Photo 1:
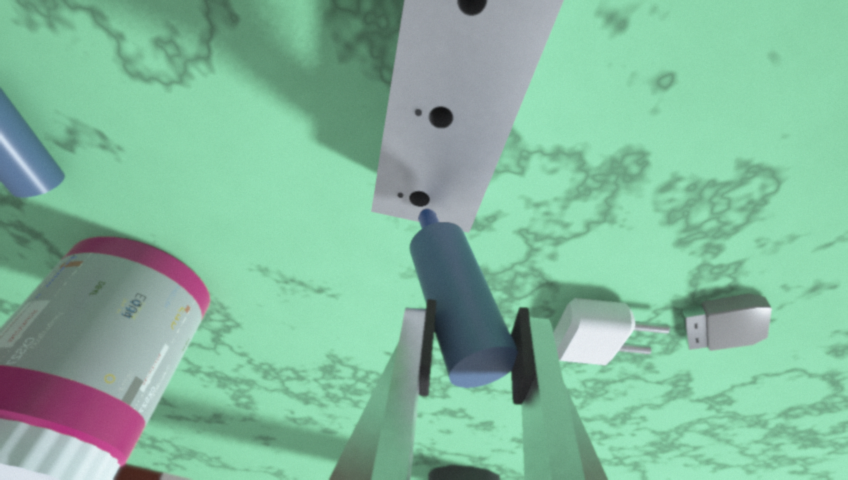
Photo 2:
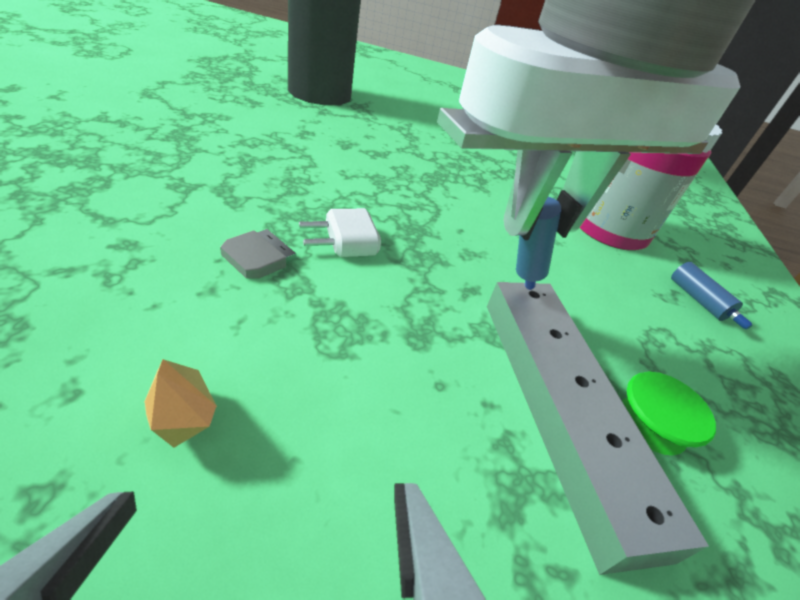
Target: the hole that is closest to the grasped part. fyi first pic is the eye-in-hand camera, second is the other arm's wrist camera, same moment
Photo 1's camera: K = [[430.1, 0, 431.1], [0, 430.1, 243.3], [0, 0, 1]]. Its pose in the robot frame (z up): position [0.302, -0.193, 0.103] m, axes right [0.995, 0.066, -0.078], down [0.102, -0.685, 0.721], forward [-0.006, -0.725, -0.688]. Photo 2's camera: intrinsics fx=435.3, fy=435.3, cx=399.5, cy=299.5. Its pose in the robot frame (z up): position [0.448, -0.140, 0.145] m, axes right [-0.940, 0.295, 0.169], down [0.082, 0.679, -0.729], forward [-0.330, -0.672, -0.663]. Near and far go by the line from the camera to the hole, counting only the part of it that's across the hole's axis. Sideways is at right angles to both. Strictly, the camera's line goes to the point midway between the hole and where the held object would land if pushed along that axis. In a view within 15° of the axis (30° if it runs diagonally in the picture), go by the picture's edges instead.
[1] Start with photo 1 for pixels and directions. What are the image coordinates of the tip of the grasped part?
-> (426, 213)
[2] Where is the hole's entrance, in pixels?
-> (419, 198)
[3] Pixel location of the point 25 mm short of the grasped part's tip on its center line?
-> (447, 270)
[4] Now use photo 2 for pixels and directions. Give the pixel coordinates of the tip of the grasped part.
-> (529, 286)
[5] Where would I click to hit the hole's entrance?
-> (534, 294)
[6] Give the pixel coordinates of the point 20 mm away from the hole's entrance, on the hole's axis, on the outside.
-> (548, 266)
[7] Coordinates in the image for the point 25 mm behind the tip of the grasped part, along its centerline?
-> (534, 255)
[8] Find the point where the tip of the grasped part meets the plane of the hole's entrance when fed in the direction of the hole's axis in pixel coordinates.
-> (527, 291)
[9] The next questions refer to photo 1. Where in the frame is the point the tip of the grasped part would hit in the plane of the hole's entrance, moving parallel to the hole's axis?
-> (426, 207)
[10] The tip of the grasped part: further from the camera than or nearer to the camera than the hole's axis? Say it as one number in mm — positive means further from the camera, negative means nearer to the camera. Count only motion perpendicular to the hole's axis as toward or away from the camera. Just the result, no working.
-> 3
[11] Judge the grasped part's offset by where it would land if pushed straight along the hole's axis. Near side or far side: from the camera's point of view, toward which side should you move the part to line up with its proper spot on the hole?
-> Near side
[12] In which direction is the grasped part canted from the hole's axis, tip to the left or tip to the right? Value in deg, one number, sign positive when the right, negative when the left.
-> -19
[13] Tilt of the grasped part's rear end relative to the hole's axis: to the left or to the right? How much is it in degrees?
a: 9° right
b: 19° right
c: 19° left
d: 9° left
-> b
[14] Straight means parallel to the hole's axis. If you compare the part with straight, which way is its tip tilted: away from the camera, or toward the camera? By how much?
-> Away from the camera, 4 degrees
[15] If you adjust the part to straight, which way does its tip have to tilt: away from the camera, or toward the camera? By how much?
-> Toward the camera, 4 degrees
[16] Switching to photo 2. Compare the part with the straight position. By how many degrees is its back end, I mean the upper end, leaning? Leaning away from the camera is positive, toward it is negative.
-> -16°
